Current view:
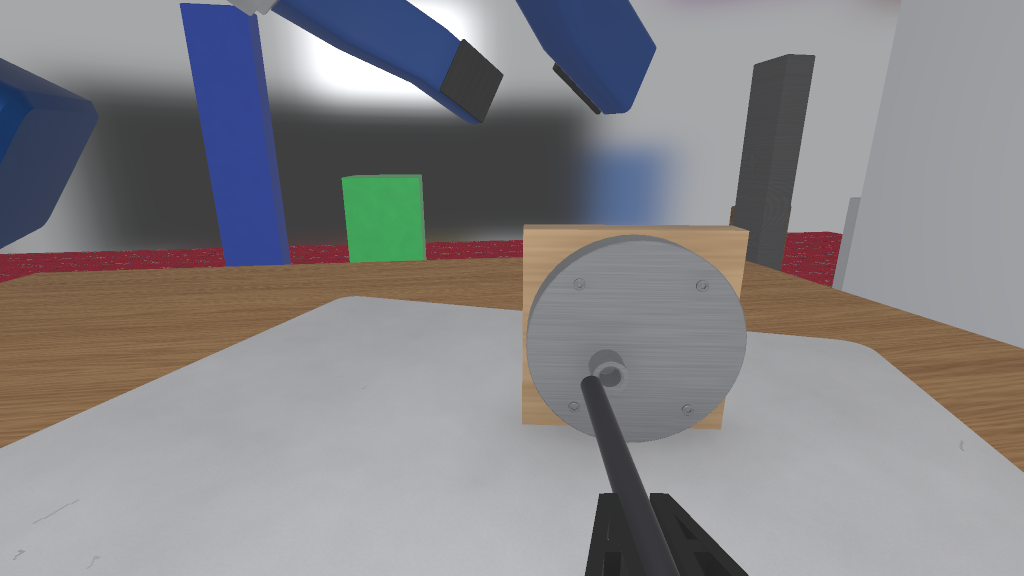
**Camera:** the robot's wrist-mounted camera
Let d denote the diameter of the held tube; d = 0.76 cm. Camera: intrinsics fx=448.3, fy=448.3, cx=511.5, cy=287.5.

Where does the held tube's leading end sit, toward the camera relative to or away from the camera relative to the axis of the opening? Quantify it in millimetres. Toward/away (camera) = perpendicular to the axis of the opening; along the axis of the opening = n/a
0.0 mm
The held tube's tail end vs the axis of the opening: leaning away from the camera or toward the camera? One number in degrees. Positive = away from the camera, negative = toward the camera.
1
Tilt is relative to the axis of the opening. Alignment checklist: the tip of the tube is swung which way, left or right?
left
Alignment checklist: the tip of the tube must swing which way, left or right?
right
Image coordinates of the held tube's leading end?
(591, 385)
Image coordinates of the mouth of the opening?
(610, 378)
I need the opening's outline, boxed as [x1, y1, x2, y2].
[599, 368, 621, 388]
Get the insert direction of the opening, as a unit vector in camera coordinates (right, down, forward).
[0.04, -0.27, 0.96]
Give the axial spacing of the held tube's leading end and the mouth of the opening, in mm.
1.1
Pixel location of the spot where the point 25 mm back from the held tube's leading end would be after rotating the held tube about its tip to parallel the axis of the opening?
(601, 424)
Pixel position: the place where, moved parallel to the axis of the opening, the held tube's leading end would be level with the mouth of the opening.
(590, 383)
